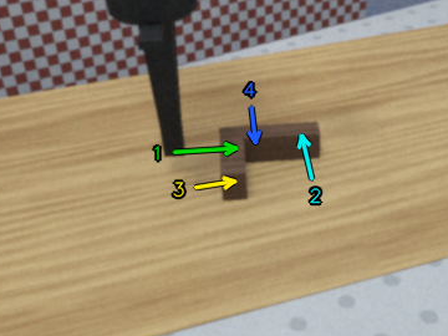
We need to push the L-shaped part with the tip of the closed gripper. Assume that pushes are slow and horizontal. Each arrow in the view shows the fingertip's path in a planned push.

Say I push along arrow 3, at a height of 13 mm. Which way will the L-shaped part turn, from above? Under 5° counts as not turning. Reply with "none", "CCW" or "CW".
CCW
